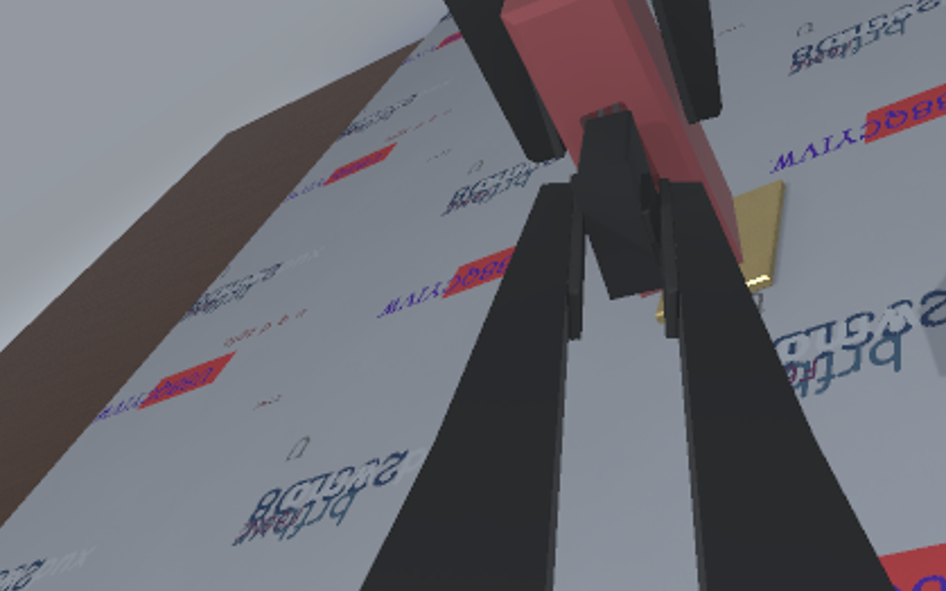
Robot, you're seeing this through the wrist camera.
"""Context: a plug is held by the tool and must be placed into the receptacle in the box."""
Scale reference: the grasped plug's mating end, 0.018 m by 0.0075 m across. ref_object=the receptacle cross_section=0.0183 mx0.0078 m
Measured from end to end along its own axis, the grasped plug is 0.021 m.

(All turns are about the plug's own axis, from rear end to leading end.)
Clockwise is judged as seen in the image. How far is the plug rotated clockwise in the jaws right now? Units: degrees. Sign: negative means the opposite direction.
-16

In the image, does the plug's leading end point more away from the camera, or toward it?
Away

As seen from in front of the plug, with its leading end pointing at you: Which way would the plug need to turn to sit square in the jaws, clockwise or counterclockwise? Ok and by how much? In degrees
16° counterclockwise

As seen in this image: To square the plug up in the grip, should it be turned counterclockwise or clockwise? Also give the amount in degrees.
16° clockwise

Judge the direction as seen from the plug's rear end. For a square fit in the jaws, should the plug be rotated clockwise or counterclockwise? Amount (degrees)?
16° clockwise
